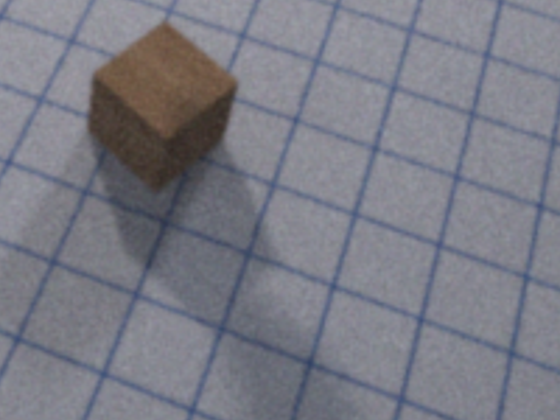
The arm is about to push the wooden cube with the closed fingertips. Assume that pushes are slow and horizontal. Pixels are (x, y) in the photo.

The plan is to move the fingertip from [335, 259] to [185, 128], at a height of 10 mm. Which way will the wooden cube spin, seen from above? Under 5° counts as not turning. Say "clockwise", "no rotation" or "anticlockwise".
no rotation
